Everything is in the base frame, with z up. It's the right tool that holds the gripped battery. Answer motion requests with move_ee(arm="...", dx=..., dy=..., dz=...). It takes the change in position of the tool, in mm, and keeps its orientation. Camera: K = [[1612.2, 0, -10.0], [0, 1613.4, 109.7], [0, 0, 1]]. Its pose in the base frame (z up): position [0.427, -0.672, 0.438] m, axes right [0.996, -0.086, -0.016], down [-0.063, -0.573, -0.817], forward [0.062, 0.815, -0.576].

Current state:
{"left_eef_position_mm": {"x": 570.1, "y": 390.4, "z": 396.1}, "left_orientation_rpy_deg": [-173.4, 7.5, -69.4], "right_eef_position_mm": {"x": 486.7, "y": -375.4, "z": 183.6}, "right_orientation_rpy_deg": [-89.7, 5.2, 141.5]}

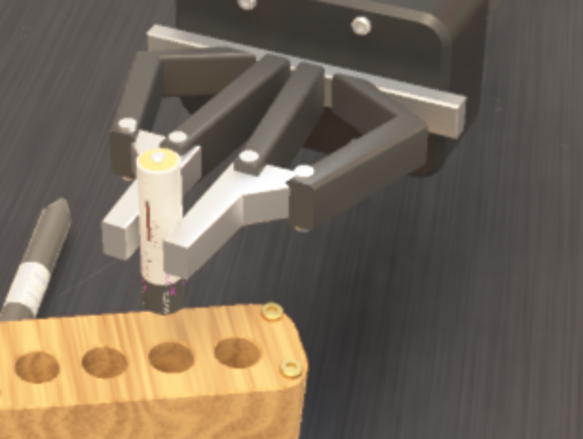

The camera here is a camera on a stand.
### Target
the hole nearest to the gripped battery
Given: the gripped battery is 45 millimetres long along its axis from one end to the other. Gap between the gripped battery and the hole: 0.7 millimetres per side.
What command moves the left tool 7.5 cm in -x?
move_ee(arm="left", dx=-75.0, dy=0.0, dz=0.0)
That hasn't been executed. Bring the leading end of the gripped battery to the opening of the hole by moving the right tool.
move_ee(arm="right", dx=3.3, dy=2.8, dz=-21.3)
